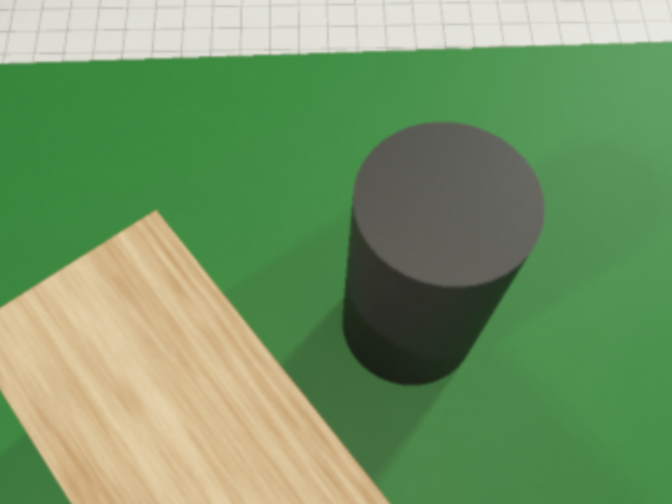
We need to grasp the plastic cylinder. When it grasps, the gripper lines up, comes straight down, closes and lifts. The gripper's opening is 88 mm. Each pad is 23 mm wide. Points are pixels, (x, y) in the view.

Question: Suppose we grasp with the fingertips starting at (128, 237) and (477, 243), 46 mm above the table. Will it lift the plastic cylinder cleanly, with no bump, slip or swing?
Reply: No
